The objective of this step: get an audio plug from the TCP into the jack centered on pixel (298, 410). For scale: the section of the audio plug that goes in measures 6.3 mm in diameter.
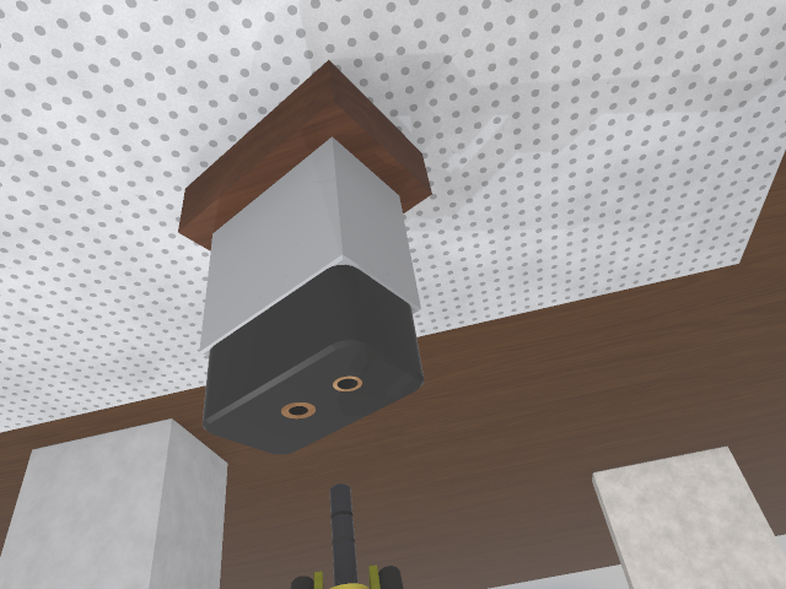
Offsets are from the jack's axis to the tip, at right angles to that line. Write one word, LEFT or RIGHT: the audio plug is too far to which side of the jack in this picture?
RIGHT
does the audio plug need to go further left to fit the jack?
yes
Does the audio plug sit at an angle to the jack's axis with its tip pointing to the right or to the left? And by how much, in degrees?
0 deg
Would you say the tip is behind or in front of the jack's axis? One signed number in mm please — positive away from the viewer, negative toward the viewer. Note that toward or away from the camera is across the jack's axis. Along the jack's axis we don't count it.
-6
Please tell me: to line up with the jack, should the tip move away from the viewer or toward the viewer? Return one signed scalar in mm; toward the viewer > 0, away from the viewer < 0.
-6
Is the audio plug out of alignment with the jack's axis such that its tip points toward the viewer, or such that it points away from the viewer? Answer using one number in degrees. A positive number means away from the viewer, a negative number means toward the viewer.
8
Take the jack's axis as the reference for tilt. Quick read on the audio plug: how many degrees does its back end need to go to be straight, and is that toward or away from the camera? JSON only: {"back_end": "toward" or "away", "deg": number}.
{"back_end": "away", "deg": 8}
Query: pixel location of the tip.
(340, 487)
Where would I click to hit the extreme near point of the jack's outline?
(298, 405)
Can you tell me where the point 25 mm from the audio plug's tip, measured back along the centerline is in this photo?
(345, 572)
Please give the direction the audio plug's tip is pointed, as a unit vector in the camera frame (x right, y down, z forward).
[-0.13, -0.67, 0.73]
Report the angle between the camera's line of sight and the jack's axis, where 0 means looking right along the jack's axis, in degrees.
62 deg
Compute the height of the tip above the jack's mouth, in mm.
30 mm
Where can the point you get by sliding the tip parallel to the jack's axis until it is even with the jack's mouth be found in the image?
(334, 399)
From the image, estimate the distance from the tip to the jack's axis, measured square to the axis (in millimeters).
14 mm
